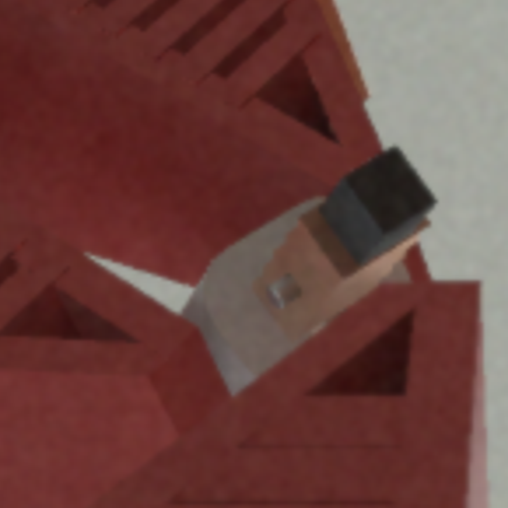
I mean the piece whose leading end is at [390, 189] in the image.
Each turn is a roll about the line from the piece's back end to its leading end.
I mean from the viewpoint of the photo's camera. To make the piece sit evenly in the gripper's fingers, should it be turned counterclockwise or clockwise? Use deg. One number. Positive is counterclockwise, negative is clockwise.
12
